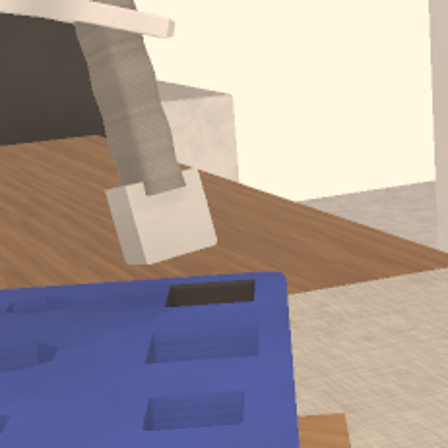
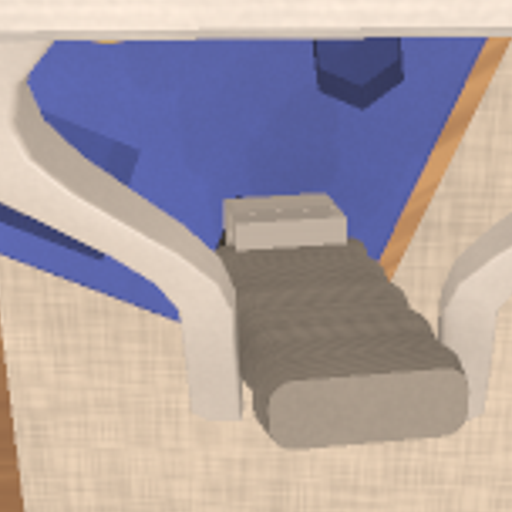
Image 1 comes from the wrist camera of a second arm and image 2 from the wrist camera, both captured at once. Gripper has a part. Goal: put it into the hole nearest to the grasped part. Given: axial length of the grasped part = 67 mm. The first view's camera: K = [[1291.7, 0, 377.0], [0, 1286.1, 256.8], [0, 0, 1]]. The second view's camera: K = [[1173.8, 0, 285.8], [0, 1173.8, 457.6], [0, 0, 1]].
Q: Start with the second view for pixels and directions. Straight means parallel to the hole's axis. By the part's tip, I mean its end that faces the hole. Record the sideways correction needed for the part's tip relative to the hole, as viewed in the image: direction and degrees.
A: Right, 10.1°
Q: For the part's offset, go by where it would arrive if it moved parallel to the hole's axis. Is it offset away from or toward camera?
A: Toward
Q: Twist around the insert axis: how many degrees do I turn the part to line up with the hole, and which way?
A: 23.3°, clockwise
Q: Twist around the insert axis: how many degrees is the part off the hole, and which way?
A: 23.3°, counterclockwise
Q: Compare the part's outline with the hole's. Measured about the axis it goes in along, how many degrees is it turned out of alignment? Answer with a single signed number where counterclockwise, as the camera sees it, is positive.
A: +23.3 degrees
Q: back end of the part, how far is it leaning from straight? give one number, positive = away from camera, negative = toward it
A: -8.9°
